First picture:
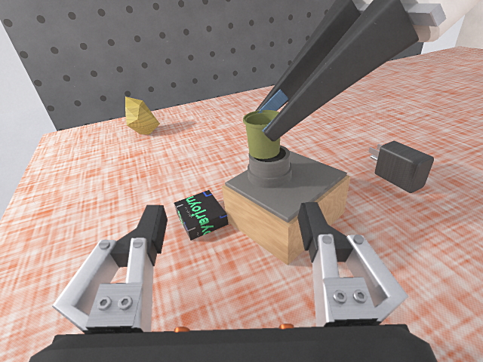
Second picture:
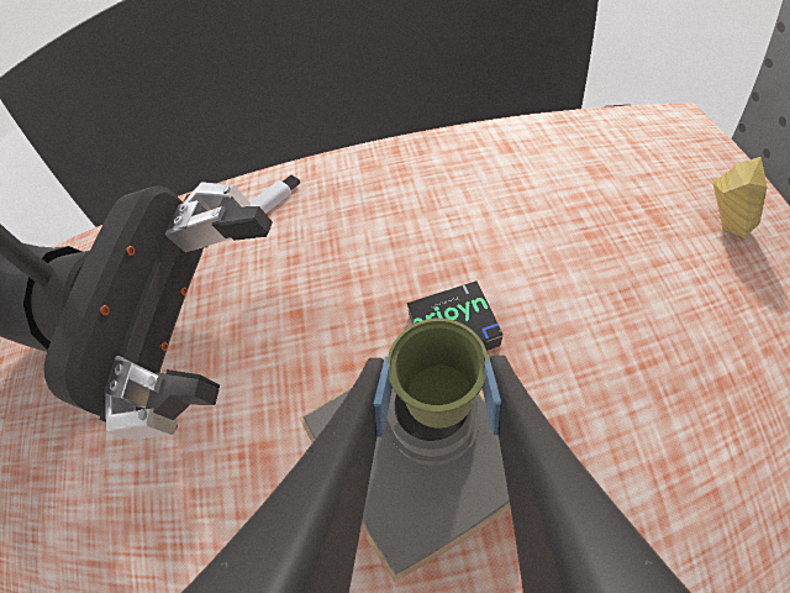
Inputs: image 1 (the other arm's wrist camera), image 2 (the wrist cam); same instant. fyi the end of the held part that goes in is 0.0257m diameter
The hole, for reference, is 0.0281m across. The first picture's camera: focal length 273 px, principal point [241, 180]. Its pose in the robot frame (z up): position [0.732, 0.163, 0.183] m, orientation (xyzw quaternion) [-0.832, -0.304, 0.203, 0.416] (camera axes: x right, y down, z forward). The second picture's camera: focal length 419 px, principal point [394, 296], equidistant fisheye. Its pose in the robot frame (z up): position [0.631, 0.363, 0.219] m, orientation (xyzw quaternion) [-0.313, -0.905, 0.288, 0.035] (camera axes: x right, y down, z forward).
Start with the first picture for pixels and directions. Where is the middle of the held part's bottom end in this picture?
[264, 151]
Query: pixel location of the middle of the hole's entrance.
[269, 153]
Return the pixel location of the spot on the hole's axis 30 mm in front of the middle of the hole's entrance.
[268, 119]
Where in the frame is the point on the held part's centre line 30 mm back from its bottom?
[262, 117]
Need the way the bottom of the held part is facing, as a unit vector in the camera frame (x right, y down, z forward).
[0.08, 0.82, 0.57]
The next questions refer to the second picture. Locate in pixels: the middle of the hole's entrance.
[431, 404]
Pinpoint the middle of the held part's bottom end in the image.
[439, 395]
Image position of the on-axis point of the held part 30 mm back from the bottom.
[437, 362]
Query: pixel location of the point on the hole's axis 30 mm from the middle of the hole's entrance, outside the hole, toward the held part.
[428, 374]
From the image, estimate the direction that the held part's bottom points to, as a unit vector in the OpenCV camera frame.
[0.12, 0.54, 0.83]
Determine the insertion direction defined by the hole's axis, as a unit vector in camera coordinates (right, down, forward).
[0.12, 0.54, 0.83]
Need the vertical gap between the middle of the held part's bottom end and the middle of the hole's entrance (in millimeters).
1.1 mm
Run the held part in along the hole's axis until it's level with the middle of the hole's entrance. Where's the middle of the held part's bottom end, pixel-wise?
[439, 396]
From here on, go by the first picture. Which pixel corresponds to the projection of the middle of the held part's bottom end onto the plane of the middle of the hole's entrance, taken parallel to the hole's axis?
[264, 152]
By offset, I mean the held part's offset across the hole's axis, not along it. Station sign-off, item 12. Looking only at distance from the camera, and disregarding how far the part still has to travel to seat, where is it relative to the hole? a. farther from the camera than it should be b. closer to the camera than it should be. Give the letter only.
a
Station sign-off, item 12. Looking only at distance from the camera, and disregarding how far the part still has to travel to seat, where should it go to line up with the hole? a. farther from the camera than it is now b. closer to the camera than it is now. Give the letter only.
b
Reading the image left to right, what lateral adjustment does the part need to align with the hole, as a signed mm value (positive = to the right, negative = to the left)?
+3.9 mm
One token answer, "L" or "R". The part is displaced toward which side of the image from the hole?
L
